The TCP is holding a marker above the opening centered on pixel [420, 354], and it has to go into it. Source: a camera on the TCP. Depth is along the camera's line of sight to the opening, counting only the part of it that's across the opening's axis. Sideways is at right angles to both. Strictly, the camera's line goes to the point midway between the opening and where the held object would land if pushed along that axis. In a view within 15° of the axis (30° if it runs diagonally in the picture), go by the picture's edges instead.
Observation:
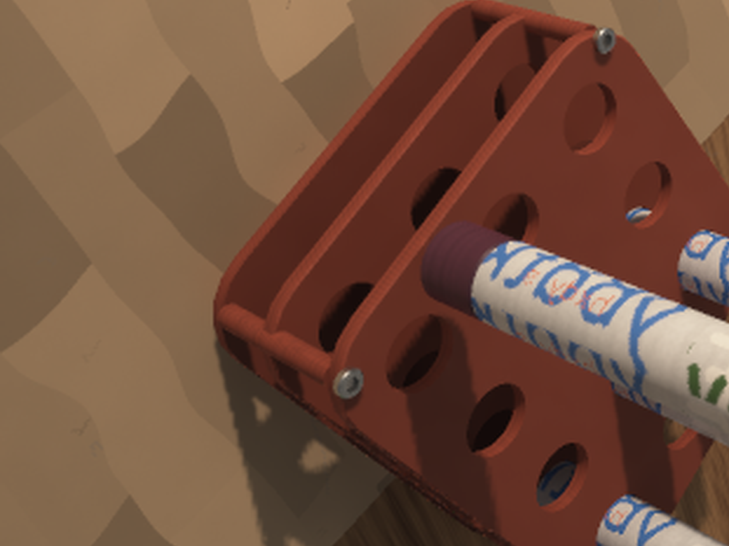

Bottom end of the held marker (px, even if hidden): (451, 259)
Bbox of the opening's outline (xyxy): [385, 314, 453, 394]
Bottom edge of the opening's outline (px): (400, 392)
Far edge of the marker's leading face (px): (473, 271)
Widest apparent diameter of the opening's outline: 87 px
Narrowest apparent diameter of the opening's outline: 58 px
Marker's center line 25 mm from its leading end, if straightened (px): (547, 301)
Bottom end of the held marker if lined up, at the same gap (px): (457, 373)
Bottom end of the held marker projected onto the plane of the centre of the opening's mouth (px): (413, 243)
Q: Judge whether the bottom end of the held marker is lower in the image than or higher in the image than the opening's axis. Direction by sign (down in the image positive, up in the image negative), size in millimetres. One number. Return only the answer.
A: -17.4
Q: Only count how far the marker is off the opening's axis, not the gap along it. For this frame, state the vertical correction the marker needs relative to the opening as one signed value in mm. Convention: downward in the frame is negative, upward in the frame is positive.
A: -17.4 mm
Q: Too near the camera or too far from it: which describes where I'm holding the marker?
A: Too near the camera.
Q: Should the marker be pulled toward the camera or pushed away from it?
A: pushed
